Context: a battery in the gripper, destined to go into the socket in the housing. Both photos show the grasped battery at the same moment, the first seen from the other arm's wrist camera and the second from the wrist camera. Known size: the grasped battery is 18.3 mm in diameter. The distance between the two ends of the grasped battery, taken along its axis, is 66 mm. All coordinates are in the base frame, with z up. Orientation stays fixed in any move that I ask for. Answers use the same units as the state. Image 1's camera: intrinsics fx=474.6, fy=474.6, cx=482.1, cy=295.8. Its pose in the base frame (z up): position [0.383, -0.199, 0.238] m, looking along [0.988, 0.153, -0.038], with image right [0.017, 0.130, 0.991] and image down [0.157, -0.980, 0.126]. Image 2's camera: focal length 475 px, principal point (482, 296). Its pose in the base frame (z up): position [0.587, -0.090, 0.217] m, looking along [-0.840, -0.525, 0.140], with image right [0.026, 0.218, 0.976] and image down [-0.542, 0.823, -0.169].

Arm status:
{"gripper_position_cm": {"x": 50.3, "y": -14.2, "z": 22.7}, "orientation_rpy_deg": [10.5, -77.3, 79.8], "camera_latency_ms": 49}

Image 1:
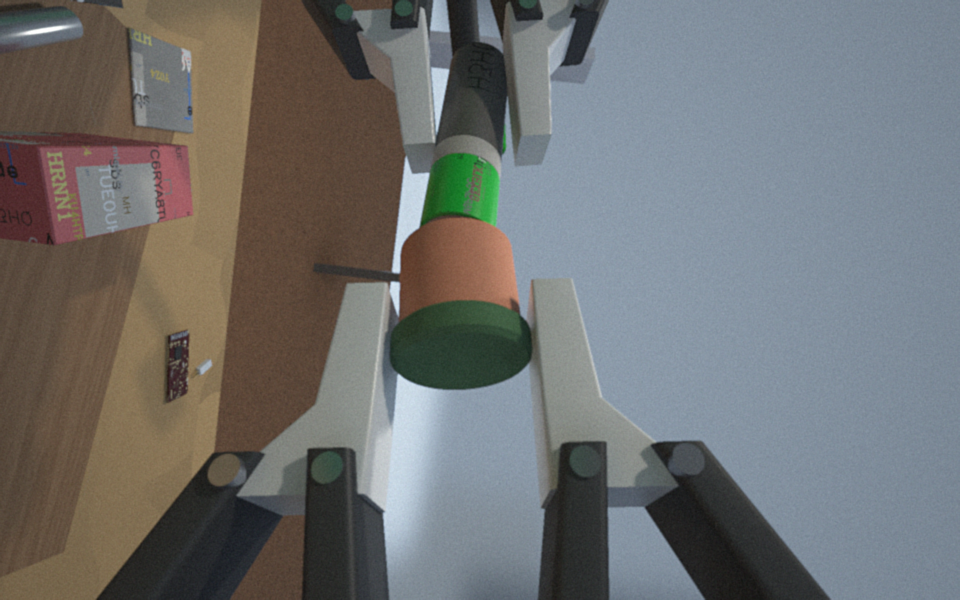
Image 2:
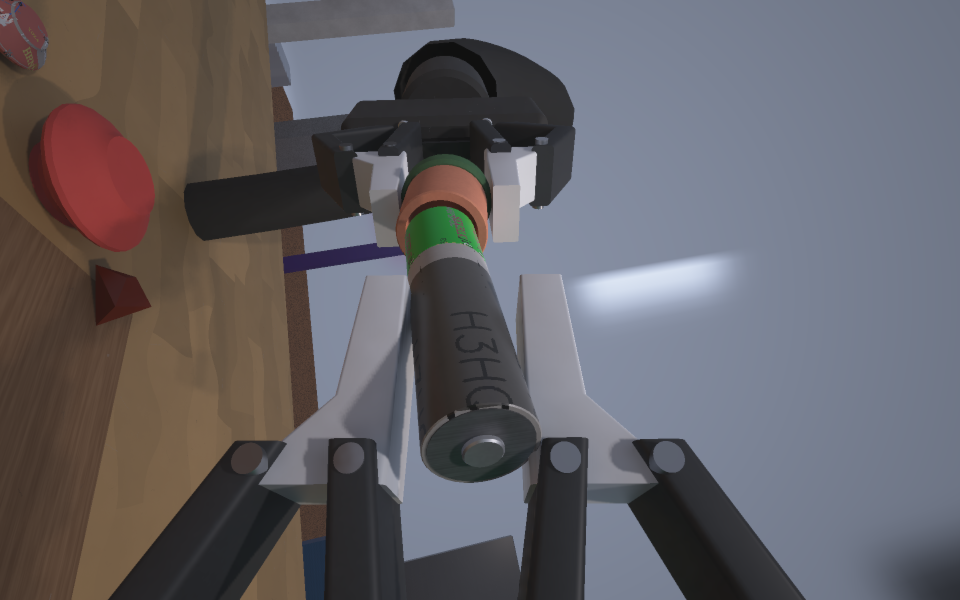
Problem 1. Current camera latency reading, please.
49 ms
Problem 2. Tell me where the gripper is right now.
{"x": 50.3, "y": -14.2, "z": 22.7}
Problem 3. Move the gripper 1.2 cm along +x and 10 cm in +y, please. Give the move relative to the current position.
{"x": 1.2, "y": 10.0, "z": 0.0}
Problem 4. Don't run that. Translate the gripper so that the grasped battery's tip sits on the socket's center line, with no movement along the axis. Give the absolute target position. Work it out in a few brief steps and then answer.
Now at {"x": 50.3, "y": -14.2, "z": 22.7}
Move by {"x": -0.2, "y": 0.1, "z": 0.0}
x: 50.3 - 0.2 = 50.1
y: -14.2 + 0.1 = -14.1
z: 22.7 + 0.0 = 22.7
=> {"x": 50.1, "y": -14.1, "z": 22.7}
